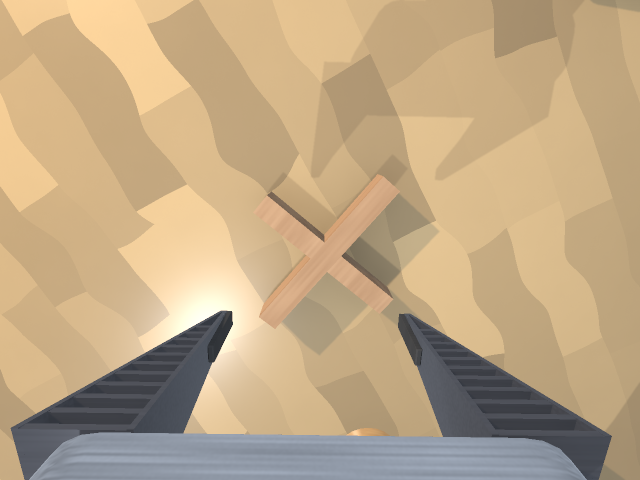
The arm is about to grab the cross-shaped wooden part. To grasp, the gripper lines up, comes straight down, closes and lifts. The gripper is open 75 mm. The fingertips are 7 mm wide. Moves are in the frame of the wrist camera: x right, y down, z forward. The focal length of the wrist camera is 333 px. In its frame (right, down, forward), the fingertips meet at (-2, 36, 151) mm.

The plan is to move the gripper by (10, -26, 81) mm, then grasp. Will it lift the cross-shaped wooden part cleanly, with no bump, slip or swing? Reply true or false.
true

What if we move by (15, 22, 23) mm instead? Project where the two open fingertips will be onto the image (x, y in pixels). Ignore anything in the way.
(272, 350) and (415, 352)

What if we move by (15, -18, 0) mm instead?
(266, 277) and (431, 279)
